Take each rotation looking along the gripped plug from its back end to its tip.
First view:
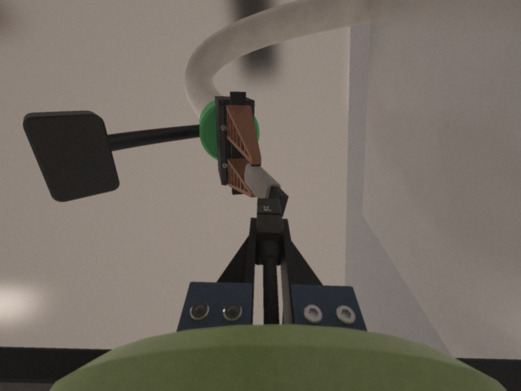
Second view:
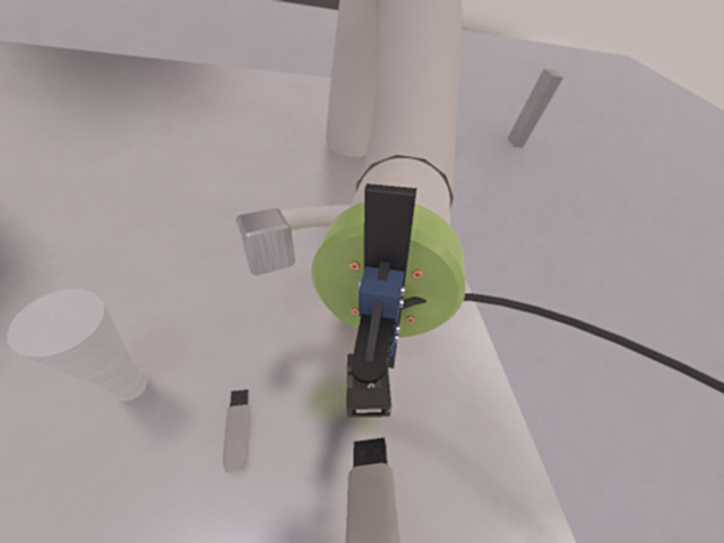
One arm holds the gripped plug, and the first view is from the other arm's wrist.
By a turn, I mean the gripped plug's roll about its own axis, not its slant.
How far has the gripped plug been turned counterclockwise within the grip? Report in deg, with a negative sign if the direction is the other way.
11
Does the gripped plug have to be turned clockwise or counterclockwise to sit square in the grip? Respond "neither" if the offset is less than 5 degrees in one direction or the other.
Clockwise
